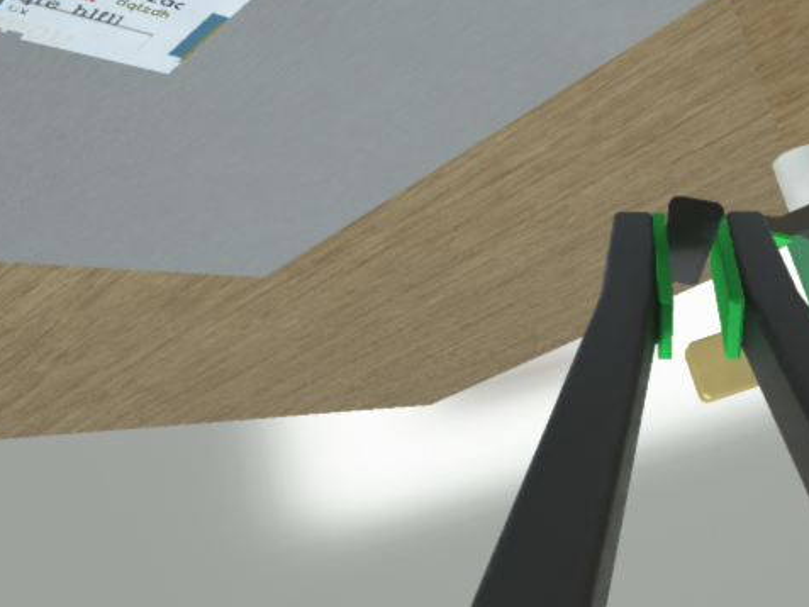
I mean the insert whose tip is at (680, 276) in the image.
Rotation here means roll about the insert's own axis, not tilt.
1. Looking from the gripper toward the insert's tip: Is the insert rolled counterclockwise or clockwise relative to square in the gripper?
clockwise
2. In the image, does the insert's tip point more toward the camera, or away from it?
away
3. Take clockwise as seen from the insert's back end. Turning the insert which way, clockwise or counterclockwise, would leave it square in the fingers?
counterclockwise
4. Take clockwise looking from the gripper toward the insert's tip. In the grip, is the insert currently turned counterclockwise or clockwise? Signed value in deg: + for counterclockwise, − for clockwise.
-11.0
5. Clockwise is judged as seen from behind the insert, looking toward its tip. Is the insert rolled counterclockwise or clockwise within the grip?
clockwise
